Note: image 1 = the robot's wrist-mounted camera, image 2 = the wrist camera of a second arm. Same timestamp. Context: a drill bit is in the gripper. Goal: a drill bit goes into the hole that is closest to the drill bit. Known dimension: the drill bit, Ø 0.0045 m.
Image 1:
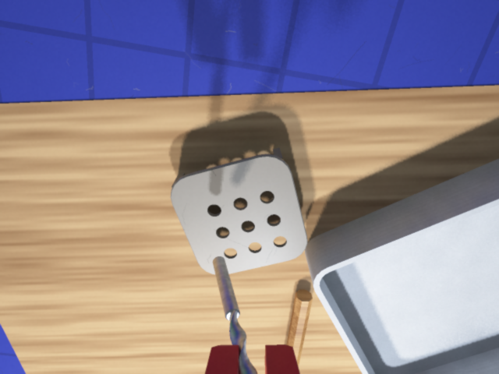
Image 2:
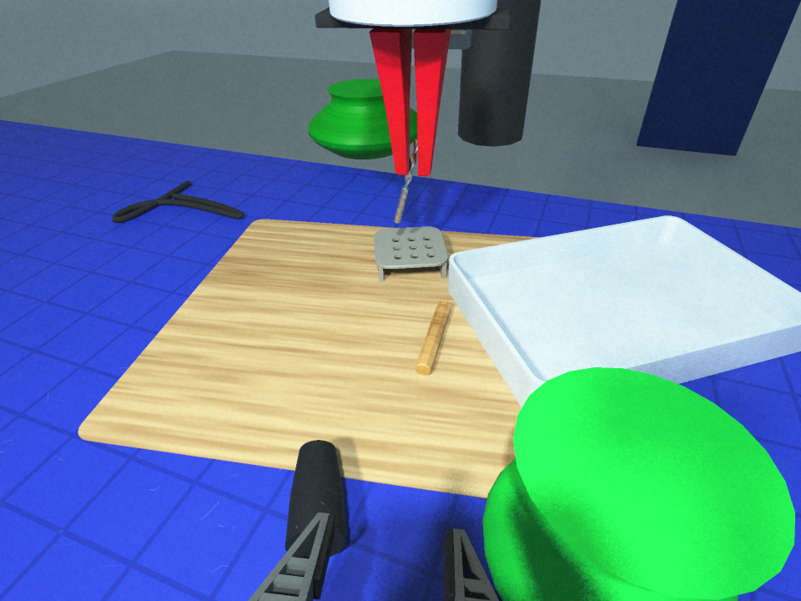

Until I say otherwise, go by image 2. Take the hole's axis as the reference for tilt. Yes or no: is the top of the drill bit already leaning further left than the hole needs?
no
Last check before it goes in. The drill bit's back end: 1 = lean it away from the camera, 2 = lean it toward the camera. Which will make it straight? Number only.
1
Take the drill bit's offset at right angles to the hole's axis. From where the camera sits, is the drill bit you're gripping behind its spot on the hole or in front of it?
Behind
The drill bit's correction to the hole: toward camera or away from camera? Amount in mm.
Toward camera, 1 mm.
